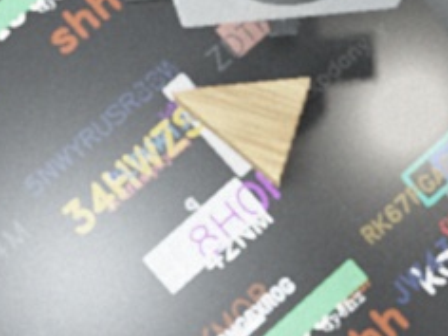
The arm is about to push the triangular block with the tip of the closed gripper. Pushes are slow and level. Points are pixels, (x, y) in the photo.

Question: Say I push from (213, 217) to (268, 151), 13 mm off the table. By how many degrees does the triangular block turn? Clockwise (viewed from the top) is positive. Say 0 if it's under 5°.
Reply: -25
